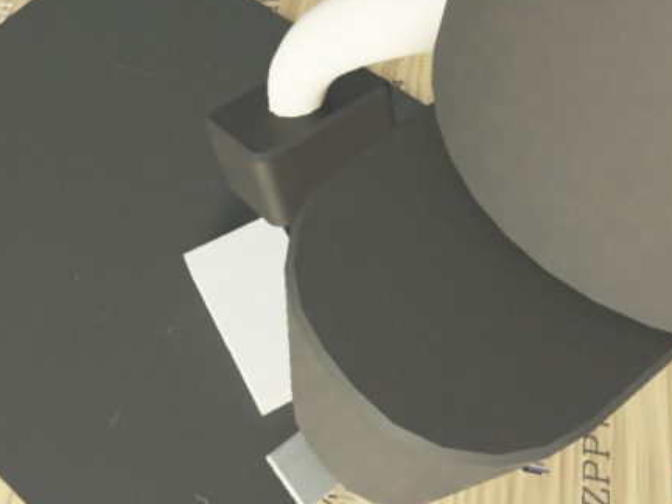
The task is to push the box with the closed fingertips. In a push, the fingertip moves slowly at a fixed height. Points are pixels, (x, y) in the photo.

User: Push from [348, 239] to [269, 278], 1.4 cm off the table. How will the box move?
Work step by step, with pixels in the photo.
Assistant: In the photo, it goes mostly left.
The center of mass is at [268, 311].
The push's line passes above the center of mass.
Pushing left, above the center of mass, turns it counterclockwise.
Answer: It slides, and turns counterclockwise by about 20° (seen from above).
